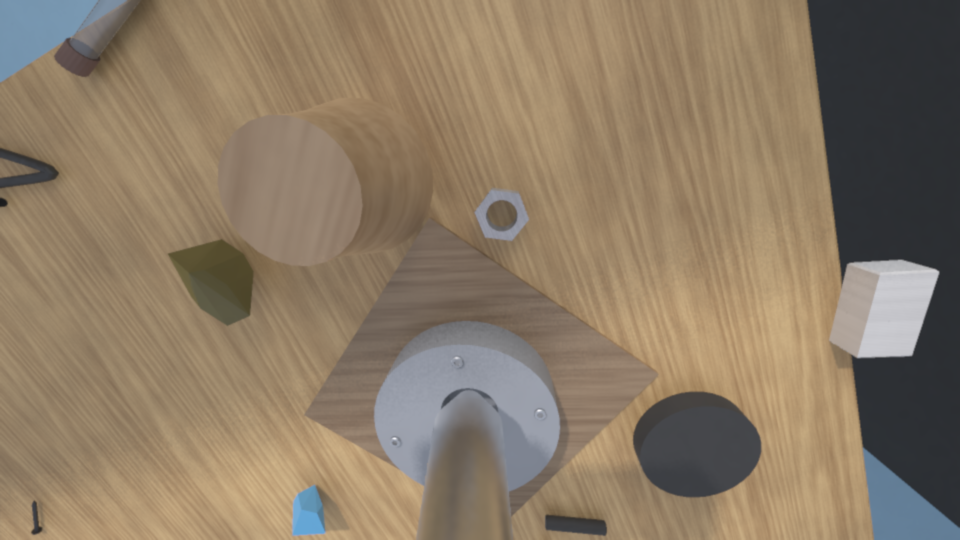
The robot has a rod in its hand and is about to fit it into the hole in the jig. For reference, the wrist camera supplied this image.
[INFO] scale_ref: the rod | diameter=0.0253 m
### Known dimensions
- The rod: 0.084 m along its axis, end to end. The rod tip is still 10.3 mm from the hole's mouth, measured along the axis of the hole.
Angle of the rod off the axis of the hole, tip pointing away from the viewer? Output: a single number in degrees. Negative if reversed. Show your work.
If it were straight, the rod would be seen about 38° from end-on
It's seen about 37° from end-on
Its tail end leans 38 - 37 = 1° toward the viewer, so its tip points away from the viewer
Answer: +1
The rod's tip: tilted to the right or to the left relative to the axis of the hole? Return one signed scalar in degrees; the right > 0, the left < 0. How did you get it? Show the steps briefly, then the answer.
Tip at (469, 401)
50 mm back along its center line: (465, 515)
If it were straight, that would be at (452, 514)
The difference has a component of 13.3 px to the right
At about 3.59 px/mm, that's 13.3 / 3.59 = 3.7 mm
Its tail end leans asin(3.7 / 50) = 4° that way, so its tip points to the left
Answer: -4
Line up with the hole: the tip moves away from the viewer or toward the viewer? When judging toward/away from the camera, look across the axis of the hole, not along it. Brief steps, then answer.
Tip at (469, 401), hole at (469, 412)
Gap along the axis ≈ 10.3 mm
Pushed straight in, it lands at (471, 386)
Its miss has a component of 26.5 px toward the viewer
Scale that way ≈ 1.91 px/mm
Offset = 26.5 / 1.91 = 13.9 mm
Answer: Away
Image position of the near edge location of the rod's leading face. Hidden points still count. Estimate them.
(470, 390)
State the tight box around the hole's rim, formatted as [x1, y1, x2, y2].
[440, 388, 498, 436]
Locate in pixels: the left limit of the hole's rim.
(440, 408)
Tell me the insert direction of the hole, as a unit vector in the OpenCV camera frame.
[0.07, -0.33, 0.94]
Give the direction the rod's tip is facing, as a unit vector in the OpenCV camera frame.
[0.00, -0.33, 0.94]
